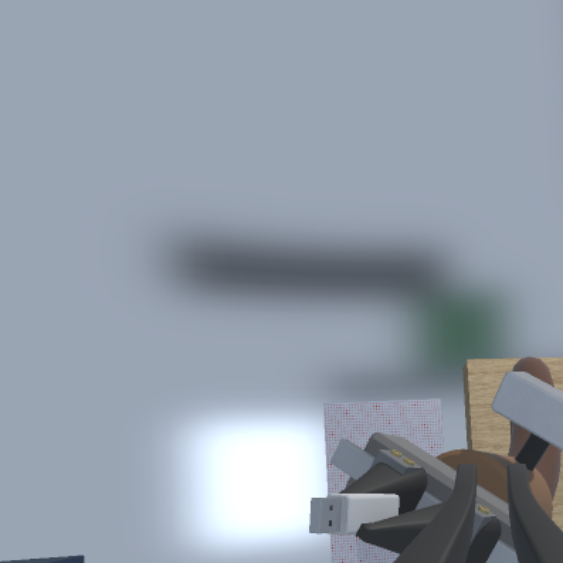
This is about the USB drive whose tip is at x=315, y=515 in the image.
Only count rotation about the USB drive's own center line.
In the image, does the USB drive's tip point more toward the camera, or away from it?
Toward
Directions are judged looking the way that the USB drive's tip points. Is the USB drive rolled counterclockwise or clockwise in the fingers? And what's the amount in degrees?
Clockwise, 28°
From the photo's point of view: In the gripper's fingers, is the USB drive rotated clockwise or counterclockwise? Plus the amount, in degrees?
Counterclockwise, 28°
